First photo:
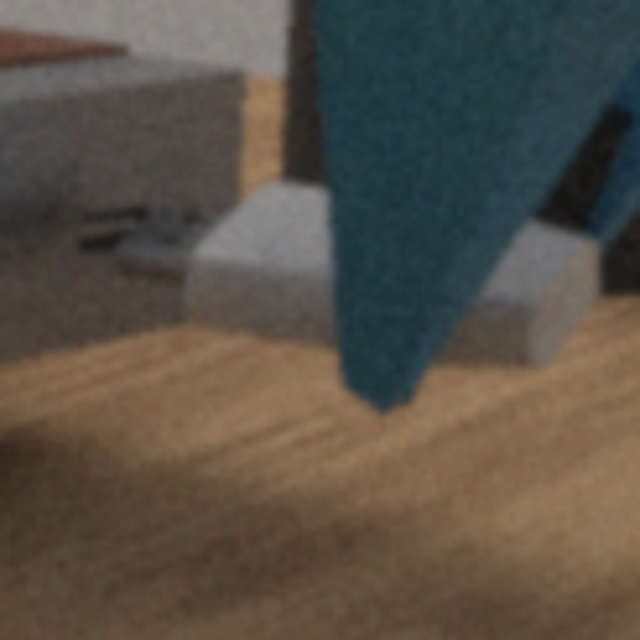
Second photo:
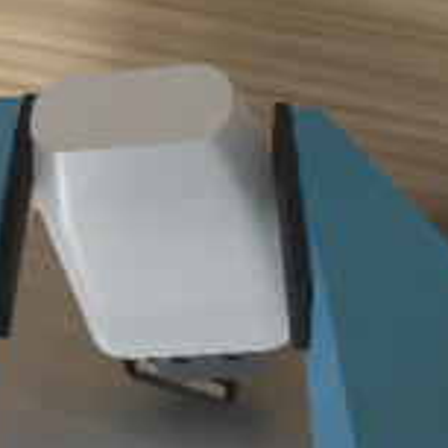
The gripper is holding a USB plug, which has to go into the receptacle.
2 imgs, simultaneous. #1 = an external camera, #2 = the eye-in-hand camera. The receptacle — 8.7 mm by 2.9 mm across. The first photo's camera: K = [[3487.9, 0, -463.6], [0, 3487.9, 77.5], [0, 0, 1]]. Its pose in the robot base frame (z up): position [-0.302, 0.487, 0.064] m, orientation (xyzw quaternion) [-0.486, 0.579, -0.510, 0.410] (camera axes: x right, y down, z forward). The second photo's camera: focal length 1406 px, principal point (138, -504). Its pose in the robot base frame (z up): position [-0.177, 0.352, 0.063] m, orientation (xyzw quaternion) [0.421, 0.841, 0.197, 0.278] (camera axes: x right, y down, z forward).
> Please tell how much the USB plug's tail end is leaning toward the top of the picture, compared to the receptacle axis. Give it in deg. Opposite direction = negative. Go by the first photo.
2

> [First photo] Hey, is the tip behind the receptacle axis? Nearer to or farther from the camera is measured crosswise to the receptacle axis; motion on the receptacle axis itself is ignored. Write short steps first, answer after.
The first photo: tip at (137, 239), receptacle at (114, 229)
The second photo: tip at (215, 362), receptacle at (180, 372)
Let g be the gap along the axis, d the offset away from the first photo's camera, and s the offset downward in the first photo
s ≈ 0.4 mm
In the first photo it looks 1.7 mm out along the axis: 0.8 g + 0.6 d = 1.7
In the second photo it looks 2.5 mm across the axis (right is positive): -0.88 d + 0.47 s = 2.5
Solving: g = 4.1 mm, d = -2.6 mm
Final answer: No

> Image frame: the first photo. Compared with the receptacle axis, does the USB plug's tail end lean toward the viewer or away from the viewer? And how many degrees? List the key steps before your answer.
If it were straight, the USB plug would be seen about 53° from end-on
It's seen about 65° from end-on
Its tail end leans 65 - 53 = 12° away from the viewer, so its tip points toward the viewer
Final answer: 12° away

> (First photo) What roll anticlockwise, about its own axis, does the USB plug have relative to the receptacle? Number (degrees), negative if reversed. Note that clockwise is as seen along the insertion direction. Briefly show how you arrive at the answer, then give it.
Across its tip, its midline runs from (136, 222) to (139, 256)
Matched to the receptacle, that would run from (138, 221) to (136, 257)
So it's rolled about 16° anticlockwise
Final answer: 16

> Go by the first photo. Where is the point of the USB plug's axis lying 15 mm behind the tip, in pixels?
(345, 270)

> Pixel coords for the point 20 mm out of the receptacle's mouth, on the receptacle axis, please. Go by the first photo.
(357, 275)

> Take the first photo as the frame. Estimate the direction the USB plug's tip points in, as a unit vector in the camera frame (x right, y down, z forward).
[-0.81, -0.11, 0.57]

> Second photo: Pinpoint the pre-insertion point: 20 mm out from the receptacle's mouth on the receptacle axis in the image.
(183, 236)

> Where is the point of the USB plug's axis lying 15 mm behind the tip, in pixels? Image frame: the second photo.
(176, 245)

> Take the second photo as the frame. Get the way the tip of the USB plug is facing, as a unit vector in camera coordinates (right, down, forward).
[0.20, 0.83, 0.52]

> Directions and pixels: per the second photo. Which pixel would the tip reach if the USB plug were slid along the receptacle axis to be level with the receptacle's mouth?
(214, 387)

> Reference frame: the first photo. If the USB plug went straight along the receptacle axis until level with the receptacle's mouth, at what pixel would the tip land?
(91, 230)

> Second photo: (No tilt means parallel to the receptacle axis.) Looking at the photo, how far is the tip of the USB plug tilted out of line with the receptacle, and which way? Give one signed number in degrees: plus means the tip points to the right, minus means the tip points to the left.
11°

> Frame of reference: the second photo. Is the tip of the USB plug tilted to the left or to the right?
The tip is tilted to the right.
